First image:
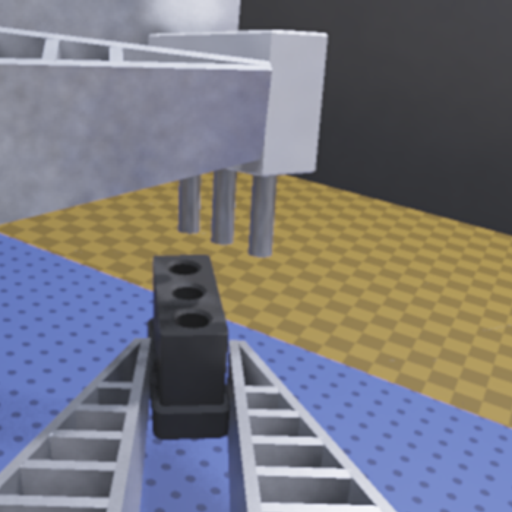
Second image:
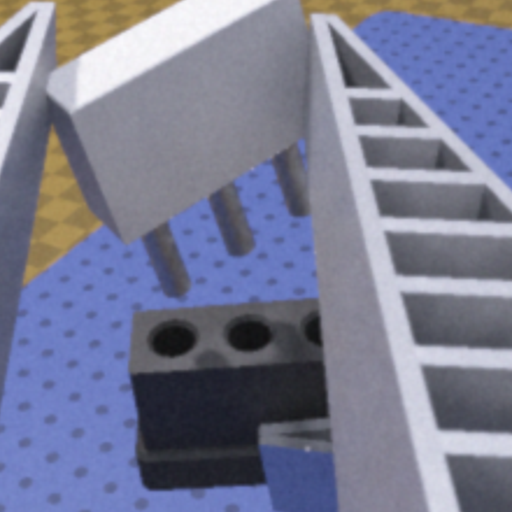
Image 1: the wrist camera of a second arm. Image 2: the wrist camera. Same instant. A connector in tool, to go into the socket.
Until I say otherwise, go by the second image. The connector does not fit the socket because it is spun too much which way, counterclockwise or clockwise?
counterclockwise
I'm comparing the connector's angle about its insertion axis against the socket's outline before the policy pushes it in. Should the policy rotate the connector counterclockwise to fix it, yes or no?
No.
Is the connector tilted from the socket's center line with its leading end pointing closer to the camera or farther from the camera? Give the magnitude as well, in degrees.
1 degree closer
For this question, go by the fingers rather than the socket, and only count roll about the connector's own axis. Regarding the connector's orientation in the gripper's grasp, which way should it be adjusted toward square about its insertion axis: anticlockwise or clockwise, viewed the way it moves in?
Clockwise
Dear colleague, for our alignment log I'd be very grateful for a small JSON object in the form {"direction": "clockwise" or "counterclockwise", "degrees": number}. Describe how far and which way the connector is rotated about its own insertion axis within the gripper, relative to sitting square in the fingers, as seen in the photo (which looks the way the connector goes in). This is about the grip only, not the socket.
{"direction": "counterclockwise", "degrees": 31}
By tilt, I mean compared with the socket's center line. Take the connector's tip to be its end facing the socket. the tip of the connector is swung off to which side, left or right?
right
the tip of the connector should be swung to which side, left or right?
left
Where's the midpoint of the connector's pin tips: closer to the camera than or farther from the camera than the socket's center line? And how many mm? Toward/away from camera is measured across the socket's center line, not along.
6.9 mm farther
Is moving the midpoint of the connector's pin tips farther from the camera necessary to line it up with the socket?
no
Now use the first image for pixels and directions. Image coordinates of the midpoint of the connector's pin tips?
[222, 242]
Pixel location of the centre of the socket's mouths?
[187, 291]
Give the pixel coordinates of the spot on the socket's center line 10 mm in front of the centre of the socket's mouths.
[189, 248]
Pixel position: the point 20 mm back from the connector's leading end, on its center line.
[226, 142]
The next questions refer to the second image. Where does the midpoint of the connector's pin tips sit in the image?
[241, 247]
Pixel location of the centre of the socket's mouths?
[249, 332]
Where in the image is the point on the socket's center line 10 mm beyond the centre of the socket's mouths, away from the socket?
[243, 284]
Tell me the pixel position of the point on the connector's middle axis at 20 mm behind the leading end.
[204, 145]
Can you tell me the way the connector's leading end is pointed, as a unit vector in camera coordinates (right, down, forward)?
[0.31, 0.84, 0.45]
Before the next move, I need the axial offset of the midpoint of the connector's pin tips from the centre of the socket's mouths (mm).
11.4
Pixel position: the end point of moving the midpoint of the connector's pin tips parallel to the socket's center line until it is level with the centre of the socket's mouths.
[248, 302]
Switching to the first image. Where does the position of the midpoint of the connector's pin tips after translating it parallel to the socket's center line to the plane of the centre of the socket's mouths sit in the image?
[219, 290]
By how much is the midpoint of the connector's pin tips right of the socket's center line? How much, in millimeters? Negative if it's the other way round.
6.9
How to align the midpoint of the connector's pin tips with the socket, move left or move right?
left
